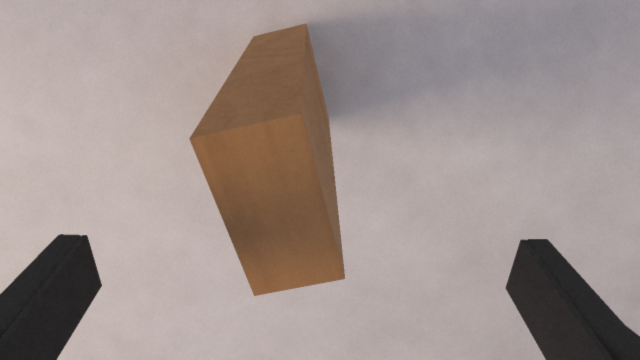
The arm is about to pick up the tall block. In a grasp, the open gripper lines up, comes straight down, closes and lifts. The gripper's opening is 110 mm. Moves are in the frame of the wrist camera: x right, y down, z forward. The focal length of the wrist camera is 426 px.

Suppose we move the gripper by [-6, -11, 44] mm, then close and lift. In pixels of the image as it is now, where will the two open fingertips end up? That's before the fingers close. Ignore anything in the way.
[141, 208] and [441, 211]

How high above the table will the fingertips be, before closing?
87 mm

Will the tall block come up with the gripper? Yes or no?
Yes
